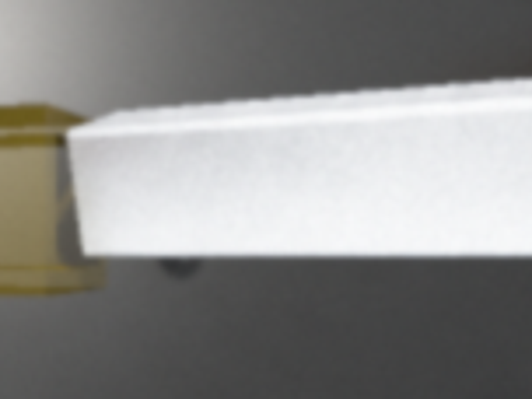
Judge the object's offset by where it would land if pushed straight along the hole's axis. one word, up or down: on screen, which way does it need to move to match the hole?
down
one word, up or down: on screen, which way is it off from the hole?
up
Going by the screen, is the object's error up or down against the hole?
The error is up on the screen.
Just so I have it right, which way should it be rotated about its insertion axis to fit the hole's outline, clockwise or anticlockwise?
Clockwise
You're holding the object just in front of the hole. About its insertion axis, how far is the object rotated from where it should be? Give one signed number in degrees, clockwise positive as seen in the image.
-16°
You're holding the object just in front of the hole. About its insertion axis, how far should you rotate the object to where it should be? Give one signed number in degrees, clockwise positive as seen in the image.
+16°
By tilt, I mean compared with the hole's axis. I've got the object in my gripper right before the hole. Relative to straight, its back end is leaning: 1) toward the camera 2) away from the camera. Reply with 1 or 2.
1
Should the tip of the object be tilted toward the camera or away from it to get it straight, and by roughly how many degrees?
Toward the camera, 8°
